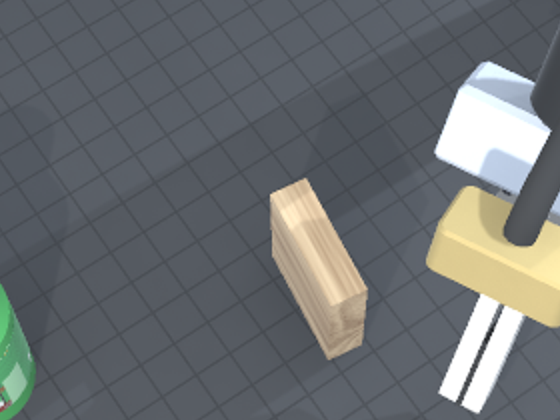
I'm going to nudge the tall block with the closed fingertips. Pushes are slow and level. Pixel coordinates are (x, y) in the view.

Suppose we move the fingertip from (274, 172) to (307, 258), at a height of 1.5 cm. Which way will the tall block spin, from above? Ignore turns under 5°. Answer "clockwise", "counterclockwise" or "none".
none
